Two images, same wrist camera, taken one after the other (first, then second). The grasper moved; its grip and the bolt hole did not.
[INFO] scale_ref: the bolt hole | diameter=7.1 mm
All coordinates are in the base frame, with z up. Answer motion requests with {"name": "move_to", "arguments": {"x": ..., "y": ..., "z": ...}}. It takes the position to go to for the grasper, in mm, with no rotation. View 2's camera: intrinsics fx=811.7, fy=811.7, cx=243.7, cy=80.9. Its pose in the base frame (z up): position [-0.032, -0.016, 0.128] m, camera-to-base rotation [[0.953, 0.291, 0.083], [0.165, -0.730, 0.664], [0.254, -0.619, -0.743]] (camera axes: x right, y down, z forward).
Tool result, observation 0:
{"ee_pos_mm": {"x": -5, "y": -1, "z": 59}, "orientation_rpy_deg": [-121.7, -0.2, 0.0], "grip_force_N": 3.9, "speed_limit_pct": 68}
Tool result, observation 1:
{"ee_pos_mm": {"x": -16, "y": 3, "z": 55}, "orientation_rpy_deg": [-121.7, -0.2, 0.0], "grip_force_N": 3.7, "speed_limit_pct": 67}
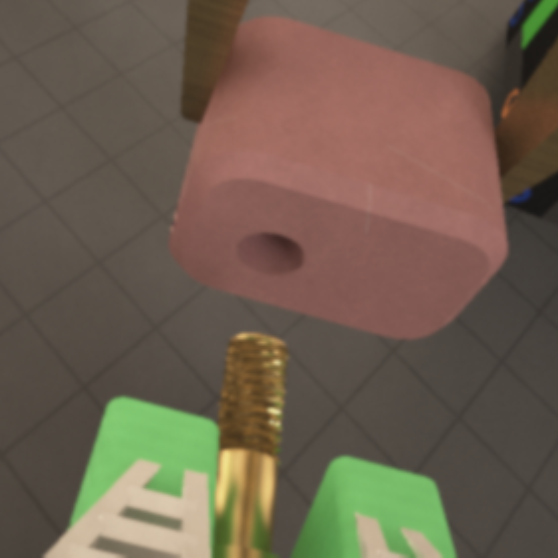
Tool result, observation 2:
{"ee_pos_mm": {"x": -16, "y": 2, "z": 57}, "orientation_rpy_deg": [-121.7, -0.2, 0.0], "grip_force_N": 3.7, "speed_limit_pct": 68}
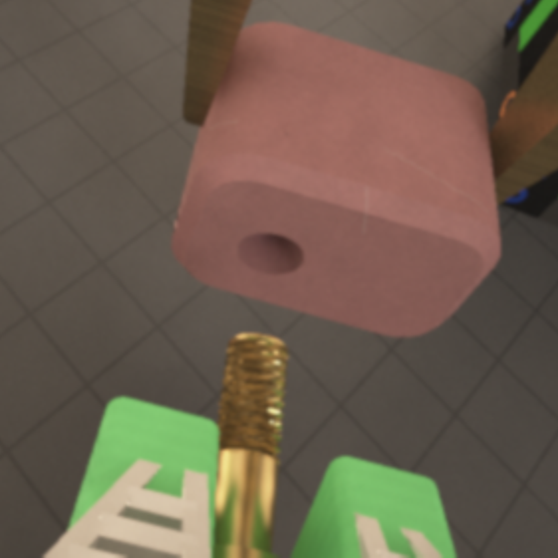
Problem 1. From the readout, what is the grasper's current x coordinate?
-16 mm
